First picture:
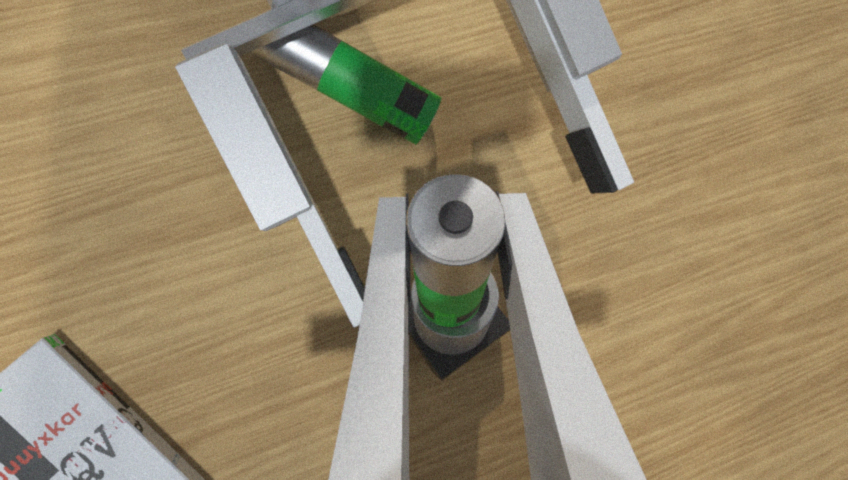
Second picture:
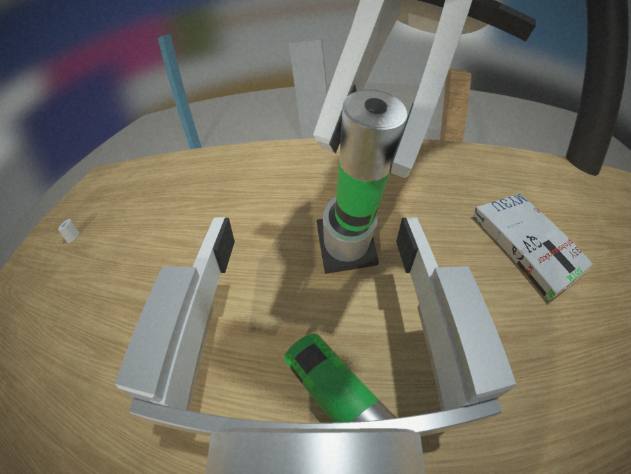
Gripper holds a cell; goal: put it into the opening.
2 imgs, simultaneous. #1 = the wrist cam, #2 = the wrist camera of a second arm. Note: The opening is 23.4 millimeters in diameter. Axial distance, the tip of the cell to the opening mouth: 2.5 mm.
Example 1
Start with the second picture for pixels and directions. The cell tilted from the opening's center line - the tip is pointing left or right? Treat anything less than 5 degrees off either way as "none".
none

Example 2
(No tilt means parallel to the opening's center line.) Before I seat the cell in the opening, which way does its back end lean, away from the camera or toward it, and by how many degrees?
Away from the camera, by 2 degrees.

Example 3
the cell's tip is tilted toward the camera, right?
yes

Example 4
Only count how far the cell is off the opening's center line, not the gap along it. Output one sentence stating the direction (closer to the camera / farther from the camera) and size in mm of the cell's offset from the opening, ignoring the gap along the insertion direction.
The cell is 0.7 mm farther from the camera.
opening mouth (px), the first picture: (454, 293)
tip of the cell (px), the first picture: (449, 295)
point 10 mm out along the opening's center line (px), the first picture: (455, 285)
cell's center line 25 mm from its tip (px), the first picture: (451, 275)
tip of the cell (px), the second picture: (355, 213)
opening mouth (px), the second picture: (350, 216)
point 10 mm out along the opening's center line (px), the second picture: (351, 207)
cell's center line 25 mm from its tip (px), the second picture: (360, 186)
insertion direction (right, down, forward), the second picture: [0.05, 0.39, 0.92]
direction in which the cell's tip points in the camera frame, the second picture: [0.02, 0.41, 0.91]
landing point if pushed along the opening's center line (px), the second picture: (354, 215)
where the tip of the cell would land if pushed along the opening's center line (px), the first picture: (449, 297)

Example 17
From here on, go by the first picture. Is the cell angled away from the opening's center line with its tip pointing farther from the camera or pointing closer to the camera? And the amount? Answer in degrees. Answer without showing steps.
2 degrees farther
